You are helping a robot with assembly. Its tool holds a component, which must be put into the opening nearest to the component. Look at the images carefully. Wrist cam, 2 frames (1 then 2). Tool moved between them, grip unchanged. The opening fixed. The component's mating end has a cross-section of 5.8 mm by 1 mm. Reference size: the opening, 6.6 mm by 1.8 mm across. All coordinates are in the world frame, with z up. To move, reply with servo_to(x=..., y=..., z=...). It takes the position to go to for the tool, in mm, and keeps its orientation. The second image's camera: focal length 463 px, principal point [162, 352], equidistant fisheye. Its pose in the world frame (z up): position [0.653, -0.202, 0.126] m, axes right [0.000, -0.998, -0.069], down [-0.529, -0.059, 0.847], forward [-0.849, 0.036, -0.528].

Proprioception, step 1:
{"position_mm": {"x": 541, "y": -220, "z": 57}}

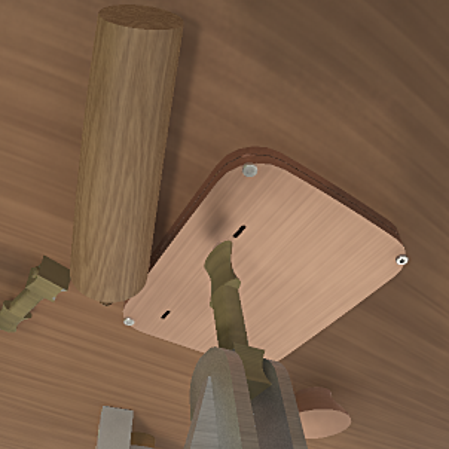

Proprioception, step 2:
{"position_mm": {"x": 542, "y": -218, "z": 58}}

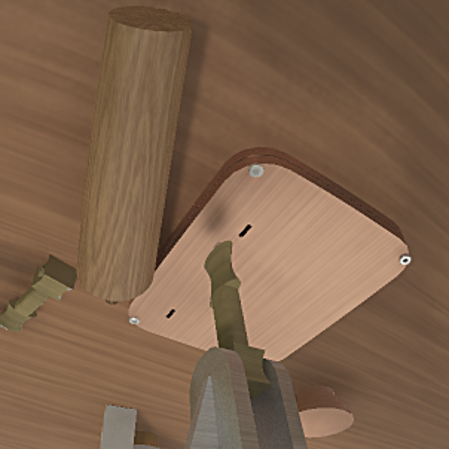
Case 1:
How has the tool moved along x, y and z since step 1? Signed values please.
{"x": 1, "y": 2, "z": 1}

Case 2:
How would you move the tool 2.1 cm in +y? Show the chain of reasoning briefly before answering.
Now at {"x": 542, "y": -218, "z": 58}
Move by {"x": 0, "y": 21, "z": 0}
x: 542 + 0 = 542
y: -218 + 21 = -197
z: 58 + 0 = 58
So: servo_to(x=542, y=-197, z=58)

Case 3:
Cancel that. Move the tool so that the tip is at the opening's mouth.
servo_to(x=547, y=-227, z=55)
